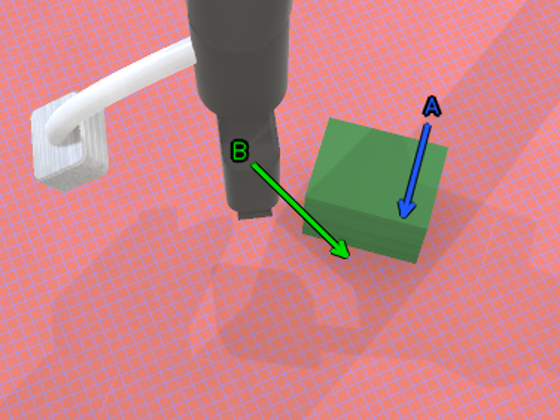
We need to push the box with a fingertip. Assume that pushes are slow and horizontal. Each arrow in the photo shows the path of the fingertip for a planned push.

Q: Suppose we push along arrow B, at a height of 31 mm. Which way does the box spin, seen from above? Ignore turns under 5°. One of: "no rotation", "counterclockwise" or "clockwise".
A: counterclockwise
